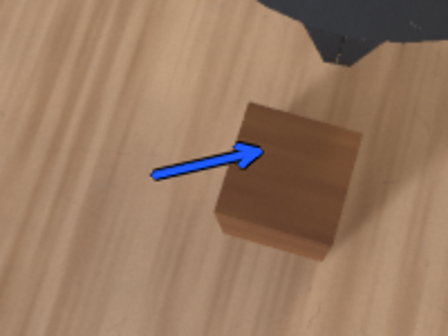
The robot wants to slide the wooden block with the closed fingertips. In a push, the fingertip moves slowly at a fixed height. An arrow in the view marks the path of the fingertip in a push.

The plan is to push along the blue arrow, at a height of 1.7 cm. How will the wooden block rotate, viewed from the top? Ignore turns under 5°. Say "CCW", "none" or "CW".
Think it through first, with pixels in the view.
The push goes from [155, 175] to [257, 151].
In the view, it goes mostly right.
The center of mass is at [287, 187].
The push's line passes above the center of mass.
Pushing right, above the center of mass, turns it clockwise.
Answer: CW
